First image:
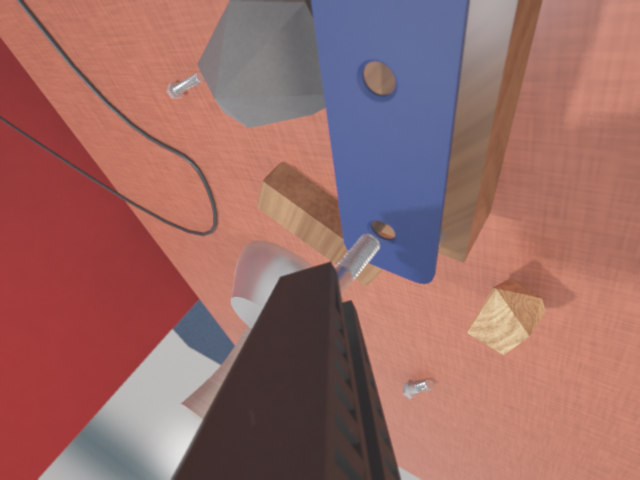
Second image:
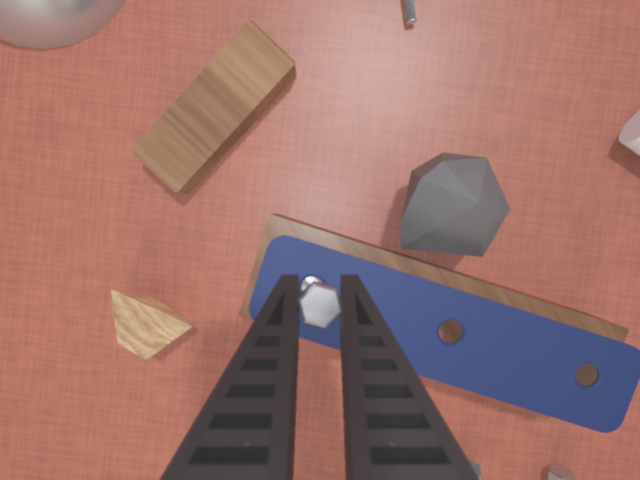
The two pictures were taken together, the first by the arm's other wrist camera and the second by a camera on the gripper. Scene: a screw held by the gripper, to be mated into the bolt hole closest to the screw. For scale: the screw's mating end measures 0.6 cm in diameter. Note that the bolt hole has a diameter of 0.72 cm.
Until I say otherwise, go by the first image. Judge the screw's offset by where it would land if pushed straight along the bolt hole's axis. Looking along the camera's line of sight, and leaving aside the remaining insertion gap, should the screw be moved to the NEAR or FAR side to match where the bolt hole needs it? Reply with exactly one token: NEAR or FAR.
NEAR
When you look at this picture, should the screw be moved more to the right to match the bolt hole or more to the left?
right
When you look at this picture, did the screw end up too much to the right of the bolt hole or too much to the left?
left
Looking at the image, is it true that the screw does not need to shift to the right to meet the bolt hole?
No
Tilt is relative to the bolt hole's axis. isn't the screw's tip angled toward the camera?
no
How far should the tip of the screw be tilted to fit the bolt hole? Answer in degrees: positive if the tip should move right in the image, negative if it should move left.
-4°
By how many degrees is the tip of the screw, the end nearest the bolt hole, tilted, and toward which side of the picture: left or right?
4° to the right
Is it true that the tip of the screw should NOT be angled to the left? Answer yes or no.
no
